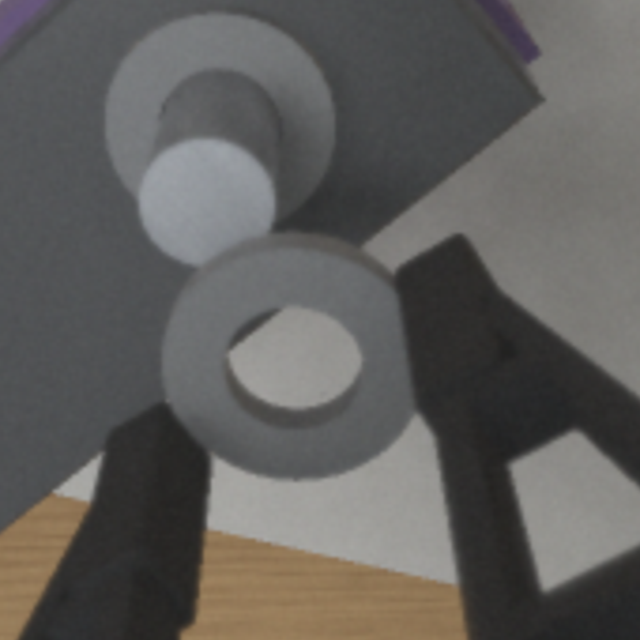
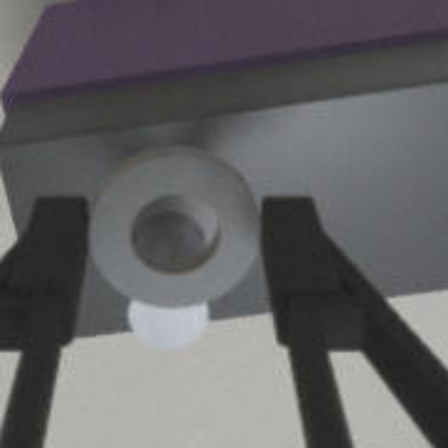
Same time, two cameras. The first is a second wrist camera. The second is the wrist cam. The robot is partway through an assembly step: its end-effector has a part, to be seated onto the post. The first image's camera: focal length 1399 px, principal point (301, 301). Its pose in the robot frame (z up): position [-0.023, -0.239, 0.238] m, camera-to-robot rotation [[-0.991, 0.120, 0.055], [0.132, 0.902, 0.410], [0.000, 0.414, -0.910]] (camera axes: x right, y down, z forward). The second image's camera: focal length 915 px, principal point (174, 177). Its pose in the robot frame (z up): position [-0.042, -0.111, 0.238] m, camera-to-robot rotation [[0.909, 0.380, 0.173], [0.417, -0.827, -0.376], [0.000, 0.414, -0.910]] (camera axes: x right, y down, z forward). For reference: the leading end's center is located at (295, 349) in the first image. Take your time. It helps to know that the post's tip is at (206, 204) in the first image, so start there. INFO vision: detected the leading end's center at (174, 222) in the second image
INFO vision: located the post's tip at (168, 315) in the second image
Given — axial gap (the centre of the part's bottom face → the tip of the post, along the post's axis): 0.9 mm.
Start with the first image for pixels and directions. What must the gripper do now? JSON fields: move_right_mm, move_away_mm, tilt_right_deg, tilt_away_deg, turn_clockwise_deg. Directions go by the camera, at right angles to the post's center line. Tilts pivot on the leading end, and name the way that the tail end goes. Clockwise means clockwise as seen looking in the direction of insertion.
{"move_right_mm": -10.3, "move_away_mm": -15.2, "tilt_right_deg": 2, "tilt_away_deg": -2, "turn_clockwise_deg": 0}
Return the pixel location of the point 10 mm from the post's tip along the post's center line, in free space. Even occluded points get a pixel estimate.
(200, 241)
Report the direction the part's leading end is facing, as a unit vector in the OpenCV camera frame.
[0.04, -0.44, 0.90]
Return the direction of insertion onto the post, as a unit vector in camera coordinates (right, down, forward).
[0.00, -0.41, 0.91]
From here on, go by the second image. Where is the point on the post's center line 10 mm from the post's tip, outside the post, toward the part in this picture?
(168, 349)
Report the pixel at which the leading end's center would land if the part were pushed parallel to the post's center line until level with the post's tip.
(174, 220)
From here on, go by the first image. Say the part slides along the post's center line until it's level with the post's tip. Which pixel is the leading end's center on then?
(295, 345)
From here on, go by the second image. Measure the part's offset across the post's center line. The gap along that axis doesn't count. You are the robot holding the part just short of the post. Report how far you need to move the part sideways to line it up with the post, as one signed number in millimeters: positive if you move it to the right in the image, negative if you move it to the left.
-0.8 mm
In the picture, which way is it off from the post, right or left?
right
